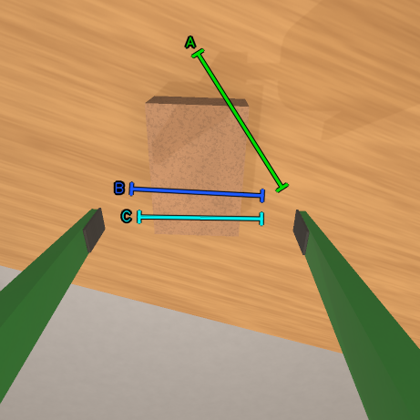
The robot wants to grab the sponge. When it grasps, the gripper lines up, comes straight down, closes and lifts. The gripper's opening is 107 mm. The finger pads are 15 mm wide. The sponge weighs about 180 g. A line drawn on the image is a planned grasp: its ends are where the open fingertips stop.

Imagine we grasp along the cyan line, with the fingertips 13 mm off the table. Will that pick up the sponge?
Yes
